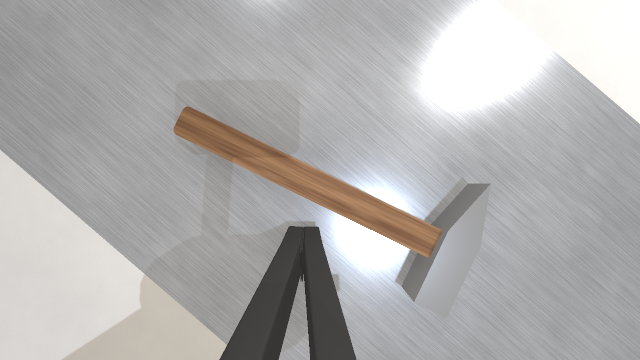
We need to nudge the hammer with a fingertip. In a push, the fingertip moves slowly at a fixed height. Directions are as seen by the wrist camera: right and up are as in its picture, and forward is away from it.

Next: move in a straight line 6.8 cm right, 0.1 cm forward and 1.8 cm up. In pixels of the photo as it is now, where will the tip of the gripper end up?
[408, 214]

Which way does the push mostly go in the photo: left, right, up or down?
right

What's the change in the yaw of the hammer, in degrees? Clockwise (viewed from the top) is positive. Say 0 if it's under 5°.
44
